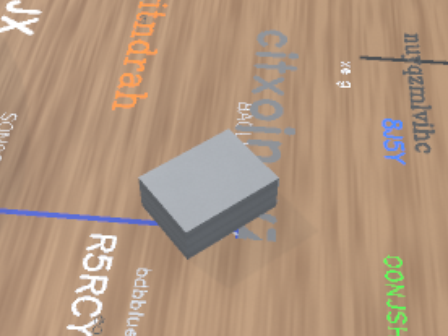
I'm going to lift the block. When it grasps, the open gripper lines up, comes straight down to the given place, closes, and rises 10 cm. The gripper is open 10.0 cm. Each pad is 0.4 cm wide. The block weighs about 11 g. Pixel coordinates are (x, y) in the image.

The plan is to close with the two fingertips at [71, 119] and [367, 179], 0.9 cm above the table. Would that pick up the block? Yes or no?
No
